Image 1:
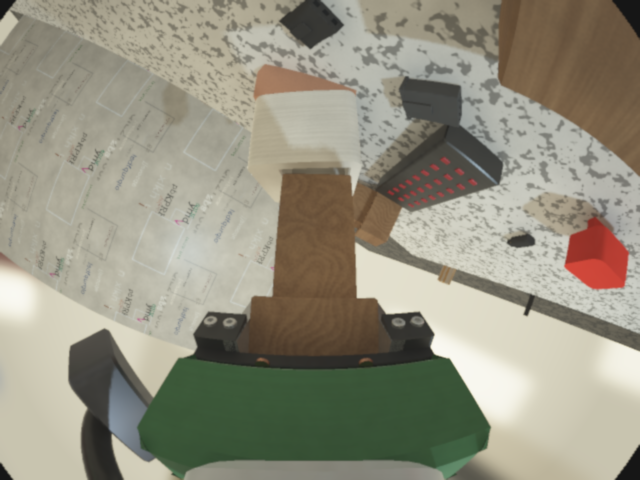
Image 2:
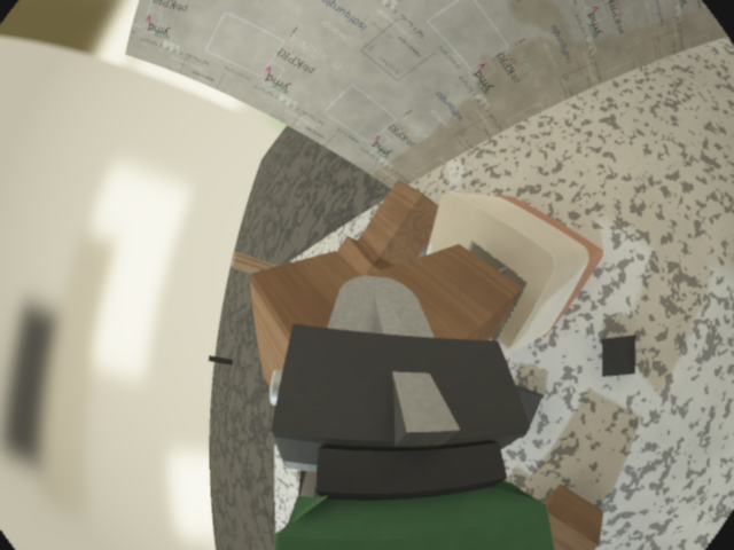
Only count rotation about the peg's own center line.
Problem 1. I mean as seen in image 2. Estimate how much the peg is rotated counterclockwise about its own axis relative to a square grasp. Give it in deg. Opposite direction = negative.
0
